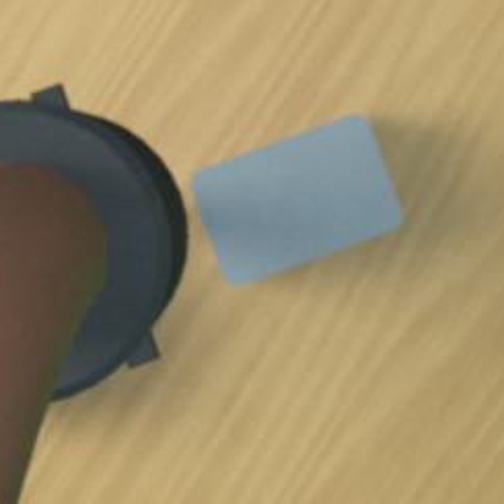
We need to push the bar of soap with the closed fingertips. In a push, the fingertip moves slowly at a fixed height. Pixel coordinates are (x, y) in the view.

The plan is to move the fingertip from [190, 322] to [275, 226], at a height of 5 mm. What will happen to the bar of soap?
It slides along with almost no turn.
